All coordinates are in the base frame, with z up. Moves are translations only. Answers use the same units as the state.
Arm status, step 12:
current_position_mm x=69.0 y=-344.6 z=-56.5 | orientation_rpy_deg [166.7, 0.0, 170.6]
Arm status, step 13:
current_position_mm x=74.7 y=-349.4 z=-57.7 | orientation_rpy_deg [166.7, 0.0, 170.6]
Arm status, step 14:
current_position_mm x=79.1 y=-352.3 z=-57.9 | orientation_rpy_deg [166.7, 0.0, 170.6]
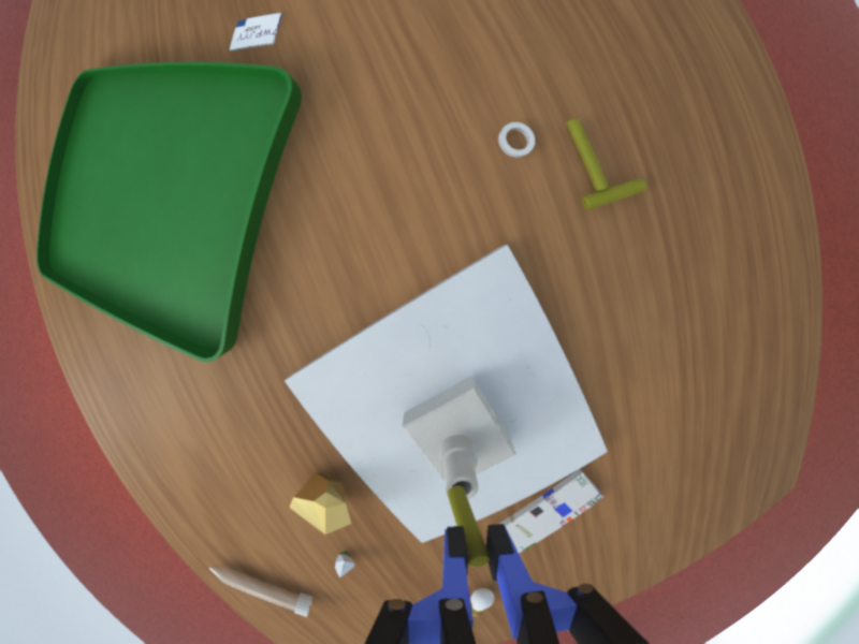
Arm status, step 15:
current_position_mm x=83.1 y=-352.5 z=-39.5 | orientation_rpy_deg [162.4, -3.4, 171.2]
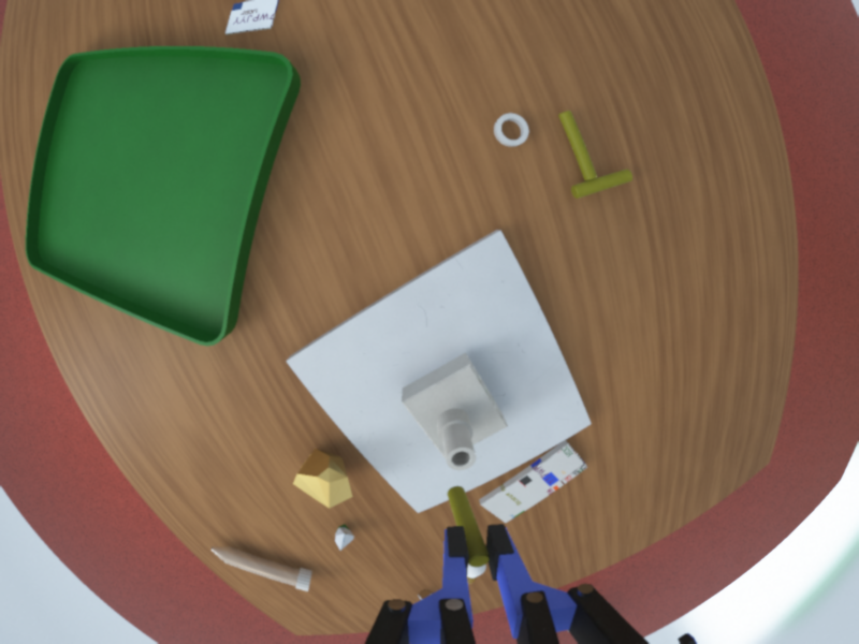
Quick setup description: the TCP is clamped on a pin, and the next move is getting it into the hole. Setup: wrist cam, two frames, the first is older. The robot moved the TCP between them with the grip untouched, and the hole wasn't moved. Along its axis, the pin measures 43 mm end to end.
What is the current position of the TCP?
x=83.1 y=-352.5 z=-39.5

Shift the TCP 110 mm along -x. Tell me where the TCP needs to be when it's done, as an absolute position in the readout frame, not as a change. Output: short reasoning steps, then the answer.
Now at x=83.1 y=-352.5 z=-39.5
Move by x=-110.0 y=0.0 z=0.0
x: 83.1 - 110.0 = -26.9
y: -352.5 + 0.0 = -352.5
z: -39.5 + 0.0 = -39.5
Answer: x=-26.9 y=-352.5 z=-39.5
